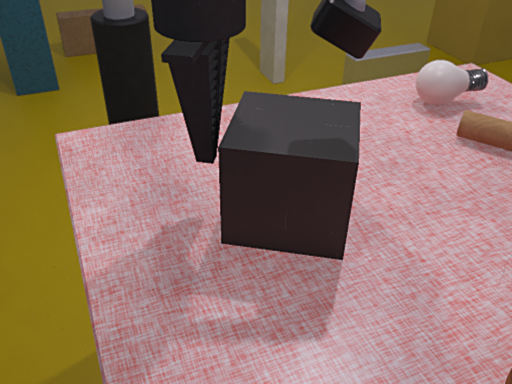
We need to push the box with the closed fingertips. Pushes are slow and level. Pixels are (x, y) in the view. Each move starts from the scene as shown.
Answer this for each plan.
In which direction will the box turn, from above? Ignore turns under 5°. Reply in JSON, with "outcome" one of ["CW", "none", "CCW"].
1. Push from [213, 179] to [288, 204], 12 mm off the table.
{"outcome": "none"}
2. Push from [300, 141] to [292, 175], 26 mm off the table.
{"outcome": "none"}
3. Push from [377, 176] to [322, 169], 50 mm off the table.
{"outcome": "none"}
